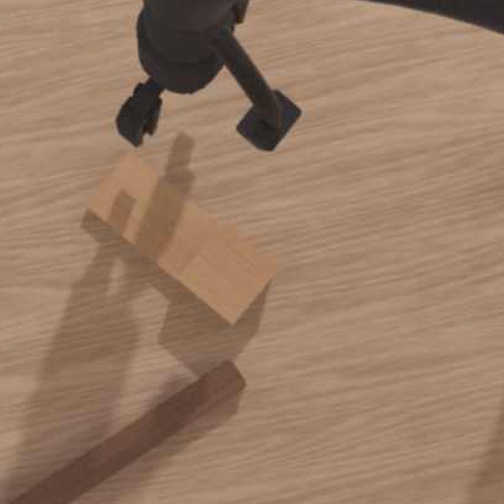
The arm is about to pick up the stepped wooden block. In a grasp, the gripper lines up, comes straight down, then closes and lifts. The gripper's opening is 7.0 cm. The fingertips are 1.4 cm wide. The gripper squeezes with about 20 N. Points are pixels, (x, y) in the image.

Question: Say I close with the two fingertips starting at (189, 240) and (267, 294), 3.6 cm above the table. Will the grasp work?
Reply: Yes
